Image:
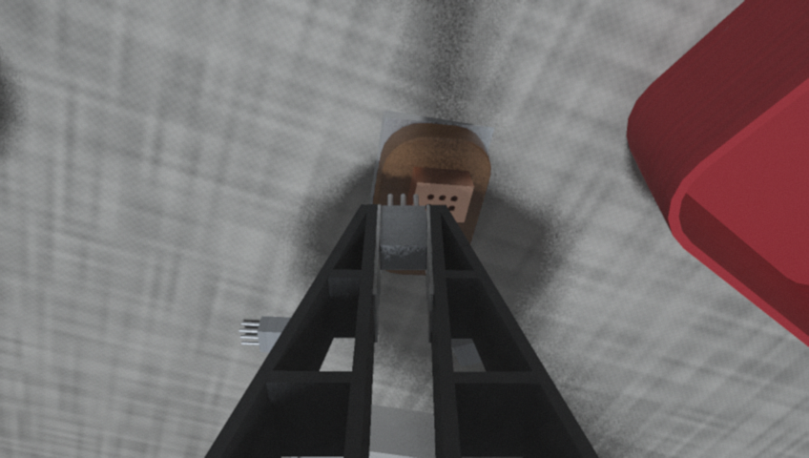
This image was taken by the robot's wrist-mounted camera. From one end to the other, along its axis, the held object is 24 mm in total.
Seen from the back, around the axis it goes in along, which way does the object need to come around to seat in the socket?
Clockwise
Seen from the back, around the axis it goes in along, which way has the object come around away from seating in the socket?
Counterclockwise
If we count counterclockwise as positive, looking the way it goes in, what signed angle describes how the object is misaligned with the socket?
9°
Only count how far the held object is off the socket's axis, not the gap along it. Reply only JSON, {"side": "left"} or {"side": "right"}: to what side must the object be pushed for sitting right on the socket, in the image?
{"side": "right"}
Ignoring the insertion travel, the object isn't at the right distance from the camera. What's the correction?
Move it farther from the camera.
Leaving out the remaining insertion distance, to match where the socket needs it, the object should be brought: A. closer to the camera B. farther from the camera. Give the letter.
B
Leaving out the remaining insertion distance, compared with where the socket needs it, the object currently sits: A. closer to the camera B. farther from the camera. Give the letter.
A
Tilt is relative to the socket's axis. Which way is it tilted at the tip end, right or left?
right
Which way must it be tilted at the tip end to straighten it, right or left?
left
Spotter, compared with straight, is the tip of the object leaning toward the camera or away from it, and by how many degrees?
Away from the camera, 2°
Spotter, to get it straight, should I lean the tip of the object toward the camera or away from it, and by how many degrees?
Toward the camera, 2°
